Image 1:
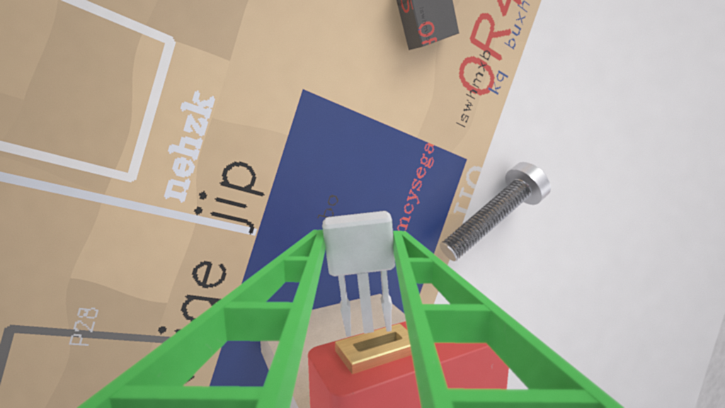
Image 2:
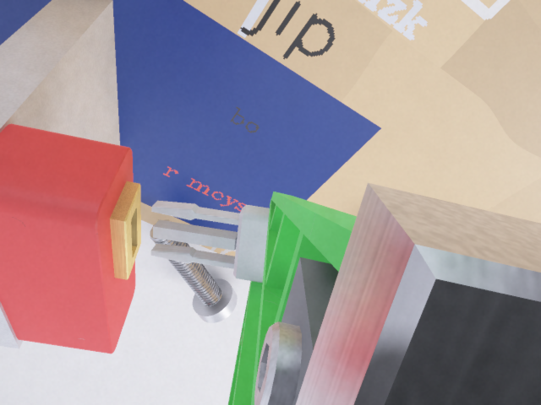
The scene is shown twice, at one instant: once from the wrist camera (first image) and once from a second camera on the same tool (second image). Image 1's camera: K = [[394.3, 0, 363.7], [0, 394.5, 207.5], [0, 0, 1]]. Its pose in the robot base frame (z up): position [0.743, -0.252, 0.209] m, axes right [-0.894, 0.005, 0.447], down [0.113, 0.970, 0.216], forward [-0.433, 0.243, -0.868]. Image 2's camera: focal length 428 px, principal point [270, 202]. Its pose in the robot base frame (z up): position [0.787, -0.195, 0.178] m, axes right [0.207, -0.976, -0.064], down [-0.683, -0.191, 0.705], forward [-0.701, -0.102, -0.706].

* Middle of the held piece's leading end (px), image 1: [368, 329]
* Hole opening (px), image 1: [378, 341]
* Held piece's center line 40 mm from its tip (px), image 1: [357, 227]
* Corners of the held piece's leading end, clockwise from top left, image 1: [345, 327], [389, 322], [391, 331], [346, 336]
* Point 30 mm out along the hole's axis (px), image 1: [378, 264]
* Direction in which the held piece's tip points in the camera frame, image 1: [0.09, 0.93, 0.37]
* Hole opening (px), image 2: [134, 233]
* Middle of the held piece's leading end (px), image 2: [154, 228]
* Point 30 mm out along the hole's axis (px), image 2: [233, 251]
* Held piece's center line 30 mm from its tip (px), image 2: [254, 244]
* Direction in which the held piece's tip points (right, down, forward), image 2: [-0.99, -0.15, 0.05]
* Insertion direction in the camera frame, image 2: [-0.98, -0.19, -0.10]
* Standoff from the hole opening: 5.7 mm
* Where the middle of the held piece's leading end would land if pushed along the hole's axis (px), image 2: [134, 224]
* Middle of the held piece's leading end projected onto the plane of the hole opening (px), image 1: [368, 343]

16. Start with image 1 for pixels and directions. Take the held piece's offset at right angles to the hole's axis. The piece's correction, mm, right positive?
3.5 mm

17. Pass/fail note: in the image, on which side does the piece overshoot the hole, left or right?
Left

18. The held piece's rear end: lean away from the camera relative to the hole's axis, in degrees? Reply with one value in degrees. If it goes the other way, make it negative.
-7.7

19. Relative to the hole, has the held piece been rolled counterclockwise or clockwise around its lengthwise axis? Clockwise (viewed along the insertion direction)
Clockwise

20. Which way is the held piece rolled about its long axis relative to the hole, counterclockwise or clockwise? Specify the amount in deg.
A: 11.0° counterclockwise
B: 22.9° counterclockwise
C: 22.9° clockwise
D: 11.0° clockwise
C

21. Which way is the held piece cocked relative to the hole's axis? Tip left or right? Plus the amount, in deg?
Right, 4.7°

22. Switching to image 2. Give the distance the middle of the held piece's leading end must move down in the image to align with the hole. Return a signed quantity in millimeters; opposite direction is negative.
+2.6

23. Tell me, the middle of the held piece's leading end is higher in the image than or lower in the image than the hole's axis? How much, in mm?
Higher, 2.6 mm
